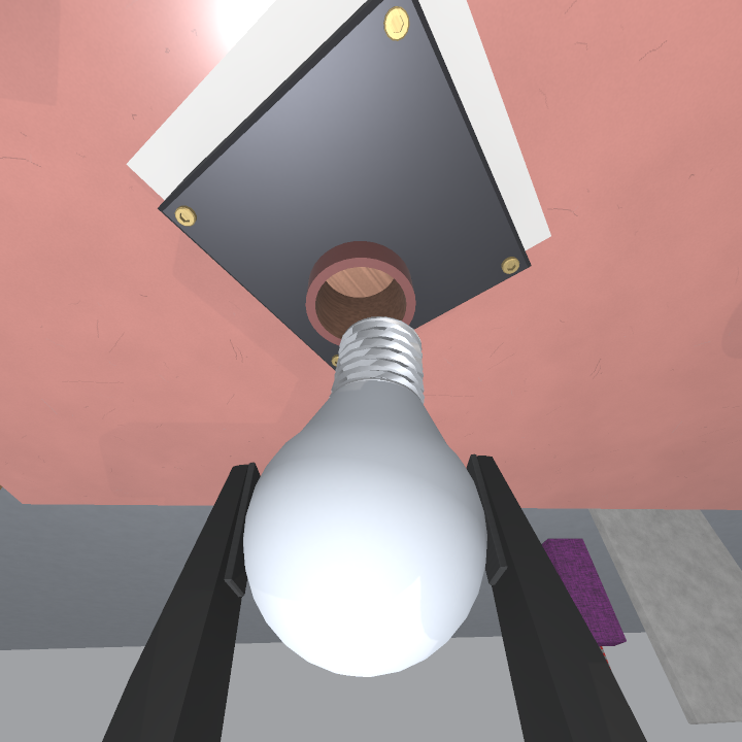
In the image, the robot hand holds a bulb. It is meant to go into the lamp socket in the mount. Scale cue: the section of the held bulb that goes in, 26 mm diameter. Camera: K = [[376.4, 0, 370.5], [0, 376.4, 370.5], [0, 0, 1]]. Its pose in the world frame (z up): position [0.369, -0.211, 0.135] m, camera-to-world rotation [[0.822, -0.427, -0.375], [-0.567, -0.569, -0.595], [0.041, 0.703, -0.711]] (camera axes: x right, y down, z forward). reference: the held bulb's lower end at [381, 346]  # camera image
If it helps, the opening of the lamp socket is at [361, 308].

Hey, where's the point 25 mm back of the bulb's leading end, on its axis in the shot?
[376, 410]
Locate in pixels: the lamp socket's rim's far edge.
[364, 342]
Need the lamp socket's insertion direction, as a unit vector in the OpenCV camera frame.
[-0.04, -0.70, 0.71]
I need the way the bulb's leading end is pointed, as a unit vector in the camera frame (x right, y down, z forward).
[0.08, -0.72, 0.69]
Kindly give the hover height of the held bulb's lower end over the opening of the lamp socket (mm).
4.2
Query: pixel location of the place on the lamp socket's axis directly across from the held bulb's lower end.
[361, 316]
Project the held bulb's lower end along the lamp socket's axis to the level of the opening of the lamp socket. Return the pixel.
[380, 338]
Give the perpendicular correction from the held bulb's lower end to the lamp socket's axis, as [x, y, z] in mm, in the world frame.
[1.7, 13.2, 0.0]
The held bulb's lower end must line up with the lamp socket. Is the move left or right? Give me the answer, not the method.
left
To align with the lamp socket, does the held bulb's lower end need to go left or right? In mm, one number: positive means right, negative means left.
-5.4
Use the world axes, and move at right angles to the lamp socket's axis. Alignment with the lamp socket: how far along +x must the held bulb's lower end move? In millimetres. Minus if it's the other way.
+1.7
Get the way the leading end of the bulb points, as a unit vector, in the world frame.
[0.11, -0.04, -0.99]
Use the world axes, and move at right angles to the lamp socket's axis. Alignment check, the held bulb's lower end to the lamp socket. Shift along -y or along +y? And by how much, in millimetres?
13.2 mm +y
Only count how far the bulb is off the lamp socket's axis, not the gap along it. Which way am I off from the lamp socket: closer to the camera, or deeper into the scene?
Deeper into the scene.
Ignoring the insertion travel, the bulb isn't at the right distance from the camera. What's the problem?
It's too far from the camera.
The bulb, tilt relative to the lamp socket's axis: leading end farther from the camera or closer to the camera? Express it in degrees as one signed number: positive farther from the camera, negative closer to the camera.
-1.3
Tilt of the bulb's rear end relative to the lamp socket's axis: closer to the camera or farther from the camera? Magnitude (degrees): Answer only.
1.3° farther
